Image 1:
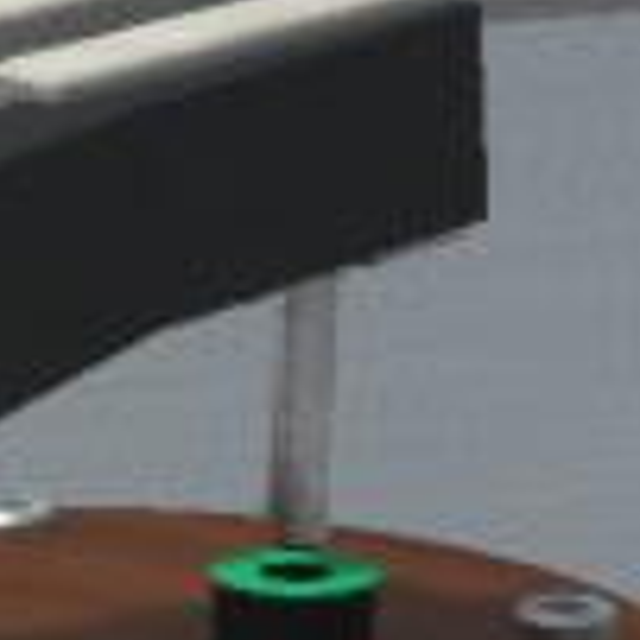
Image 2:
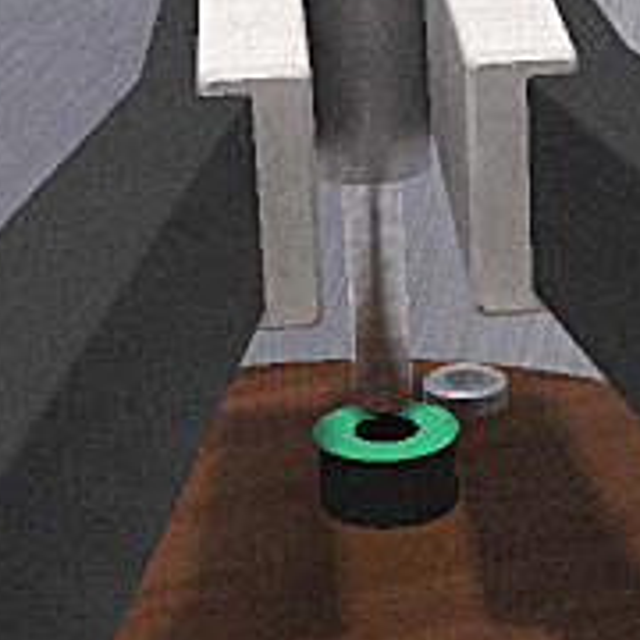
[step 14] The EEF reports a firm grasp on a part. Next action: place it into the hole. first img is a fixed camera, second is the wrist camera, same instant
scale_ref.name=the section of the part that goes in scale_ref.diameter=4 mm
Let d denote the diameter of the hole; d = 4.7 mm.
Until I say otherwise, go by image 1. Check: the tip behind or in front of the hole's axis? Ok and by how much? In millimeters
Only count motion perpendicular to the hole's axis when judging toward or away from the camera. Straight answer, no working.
0.1 mm behind
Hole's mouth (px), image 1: [295, 572]
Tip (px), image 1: [295, 546]
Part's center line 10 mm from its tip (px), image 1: [302, 384]
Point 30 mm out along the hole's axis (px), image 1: [315, 84]
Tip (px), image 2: [383, 408]
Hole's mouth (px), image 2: [386, 429]
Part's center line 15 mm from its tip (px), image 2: [372, 207]
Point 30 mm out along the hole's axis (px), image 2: [363, 20]
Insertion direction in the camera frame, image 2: [0.06, 0.98, 0.21]
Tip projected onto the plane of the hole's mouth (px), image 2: [385, 429]
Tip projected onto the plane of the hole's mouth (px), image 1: [294, 572]
